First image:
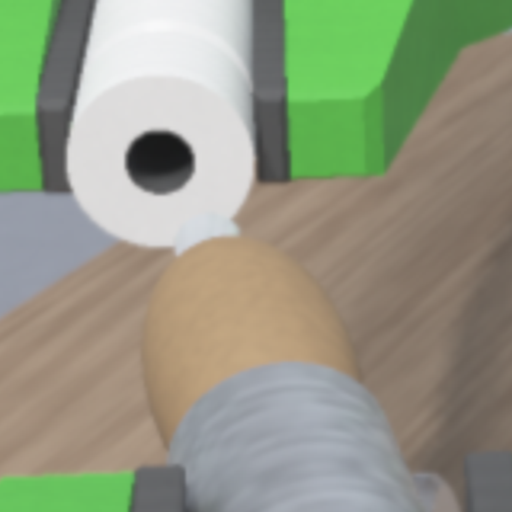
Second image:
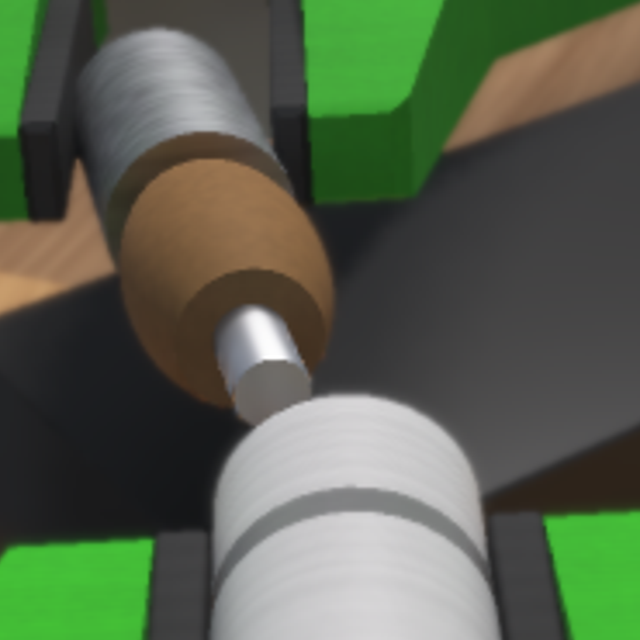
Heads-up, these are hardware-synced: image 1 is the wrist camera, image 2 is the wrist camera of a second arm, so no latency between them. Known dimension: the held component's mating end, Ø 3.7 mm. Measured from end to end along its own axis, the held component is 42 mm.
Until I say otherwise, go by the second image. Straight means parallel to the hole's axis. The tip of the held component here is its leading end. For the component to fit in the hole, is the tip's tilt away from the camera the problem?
No
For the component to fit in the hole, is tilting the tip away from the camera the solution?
Yes
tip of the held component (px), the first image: (207, 242)
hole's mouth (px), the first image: (160, 162)
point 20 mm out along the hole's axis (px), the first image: (143, 317)
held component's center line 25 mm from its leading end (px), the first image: (290, 493)
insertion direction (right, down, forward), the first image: [0.01, -0.43, 0.90]
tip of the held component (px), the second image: (273, 394)
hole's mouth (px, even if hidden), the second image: (346, 513)
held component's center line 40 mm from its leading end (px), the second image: (159, 123)
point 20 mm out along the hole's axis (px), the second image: (334, 305)
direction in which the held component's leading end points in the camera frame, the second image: [0.15, 0.38, -0.91]
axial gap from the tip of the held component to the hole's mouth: 11.2 mm
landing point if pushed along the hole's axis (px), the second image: (274, 519)
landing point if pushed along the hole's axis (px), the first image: (211, 161)
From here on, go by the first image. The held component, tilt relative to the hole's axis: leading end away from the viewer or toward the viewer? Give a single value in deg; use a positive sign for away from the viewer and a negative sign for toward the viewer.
-1
